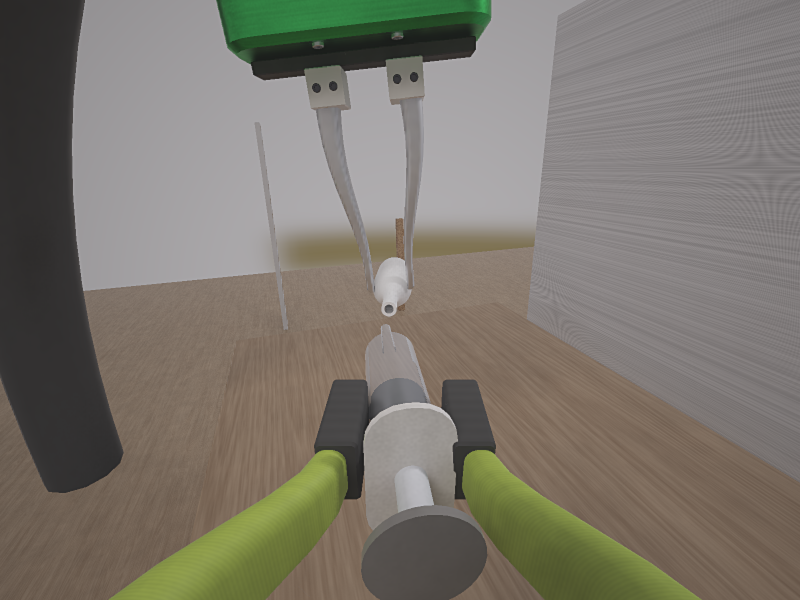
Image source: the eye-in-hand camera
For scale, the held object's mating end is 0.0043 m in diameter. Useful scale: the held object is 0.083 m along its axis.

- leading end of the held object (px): x=385, y=328
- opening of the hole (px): x=388, y=309
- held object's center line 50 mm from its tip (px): x=400, y=417
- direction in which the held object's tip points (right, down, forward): [-0.12, -0.31, 0.94]
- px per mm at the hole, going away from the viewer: 1.9
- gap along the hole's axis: 56.1 mm
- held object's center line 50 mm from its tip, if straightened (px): x=373, y=405
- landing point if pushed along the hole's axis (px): x=391, y=290
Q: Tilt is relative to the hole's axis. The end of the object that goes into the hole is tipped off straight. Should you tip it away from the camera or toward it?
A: away
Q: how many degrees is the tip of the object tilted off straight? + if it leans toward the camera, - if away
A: +3°
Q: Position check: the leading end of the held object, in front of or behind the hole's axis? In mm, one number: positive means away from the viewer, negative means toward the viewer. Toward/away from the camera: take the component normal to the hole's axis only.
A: -10.0
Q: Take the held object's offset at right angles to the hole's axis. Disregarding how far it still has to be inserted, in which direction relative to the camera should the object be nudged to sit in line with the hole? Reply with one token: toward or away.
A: away
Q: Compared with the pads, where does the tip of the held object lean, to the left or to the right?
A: left
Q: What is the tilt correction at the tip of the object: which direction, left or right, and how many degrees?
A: Right, 8°
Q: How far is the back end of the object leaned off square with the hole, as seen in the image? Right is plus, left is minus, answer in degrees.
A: 8°
